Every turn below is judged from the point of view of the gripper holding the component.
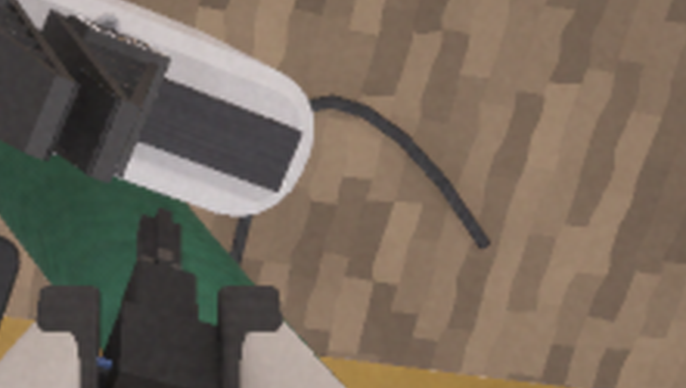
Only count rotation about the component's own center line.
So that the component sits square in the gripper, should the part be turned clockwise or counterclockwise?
Counterclockwise
